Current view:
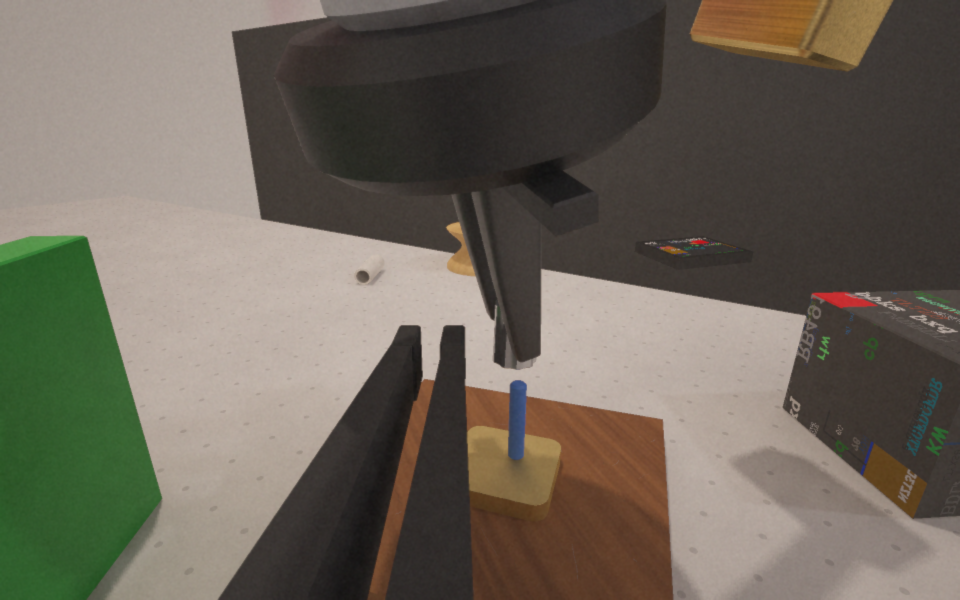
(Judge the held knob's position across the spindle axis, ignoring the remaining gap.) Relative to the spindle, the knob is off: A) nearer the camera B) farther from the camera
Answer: A
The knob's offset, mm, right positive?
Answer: -2 mm
